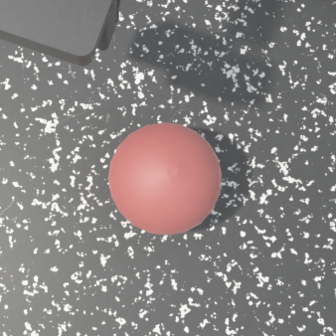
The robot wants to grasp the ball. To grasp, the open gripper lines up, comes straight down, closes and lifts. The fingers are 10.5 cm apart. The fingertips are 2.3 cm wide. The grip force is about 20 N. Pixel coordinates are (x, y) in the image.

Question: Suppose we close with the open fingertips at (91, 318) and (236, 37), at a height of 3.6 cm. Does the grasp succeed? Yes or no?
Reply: No
